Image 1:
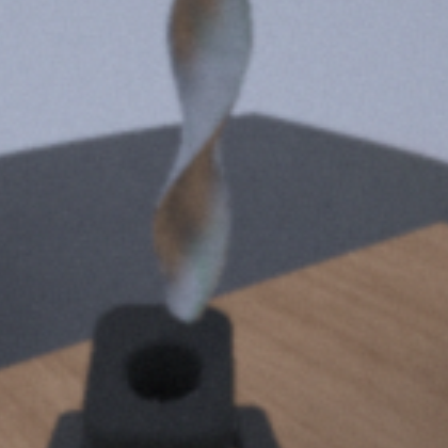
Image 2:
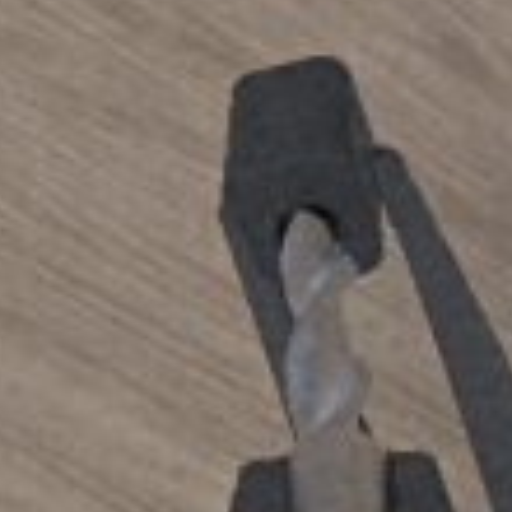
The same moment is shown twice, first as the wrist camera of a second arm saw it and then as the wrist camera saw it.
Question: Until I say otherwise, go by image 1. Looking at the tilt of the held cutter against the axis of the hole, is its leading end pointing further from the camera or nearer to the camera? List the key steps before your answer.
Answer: If it were straight, the held cutter would be seen about 49° from end-on
It's seen about 62° from end-on
Its back end leans 62 - 49 = 13° further from the camera, so its leading end points nearer to the camera
So: nearer
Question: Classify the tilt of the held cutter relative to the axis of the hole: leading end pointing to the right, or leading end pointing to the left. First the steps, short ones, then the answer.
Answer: Leading end at (182, 302)
30 mm back along its center line: (203, 108)
If it were straight, that would be at (175, 125)
The difference has a component of 30.6 px to the right
At about 7.62 px/mm, that's 30.6 / 7.62 = 4.0 mm
Its back end leans asin(4.0 / 30) = 8° that way, so its leading end points to the left
So: left
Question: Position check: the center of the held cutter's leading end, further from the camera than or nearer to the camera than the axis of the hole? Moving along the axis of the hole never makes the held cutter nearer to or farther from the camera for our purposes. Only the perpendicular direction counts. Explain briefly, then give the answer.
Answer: Image 1: leading end at (182, 302), hole at (164, 369)
Image 2: leading end at (316, 238), hole at (311, 234)
Let g be the gap along the axis, d the offset away from image 1's camera, and s the offset to the right in image 1
s ≈ 3.2 mm
In image 1 it looks 10.1 mm out along the axis: 0.69 g + 0.73 d - 0.02 s = 10.1
In image 2 it looks 0.6 mm out along the axis: 0.68 g - 0.68 d - 0.26 s = 0.6
Solving: g = 8.2 mm, d = 6.1 mm
So: further
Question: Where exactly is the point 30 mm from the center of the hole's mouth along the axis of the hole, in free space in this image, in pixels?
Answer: (155, 206)
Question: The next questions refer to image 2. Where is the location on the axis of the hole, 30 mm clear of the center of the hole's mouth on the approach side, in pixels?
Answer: (309, 370)
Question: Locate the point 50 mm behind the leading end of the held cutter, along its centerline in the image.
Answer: (334, 437)
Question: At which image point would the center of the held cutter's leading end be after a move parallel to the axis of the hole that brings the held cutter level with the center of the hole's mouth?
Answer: (316, 204)
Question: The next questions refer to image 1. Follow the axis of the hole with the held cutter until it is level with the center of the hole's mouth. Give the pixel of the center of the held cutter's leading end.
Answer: (183, 341)
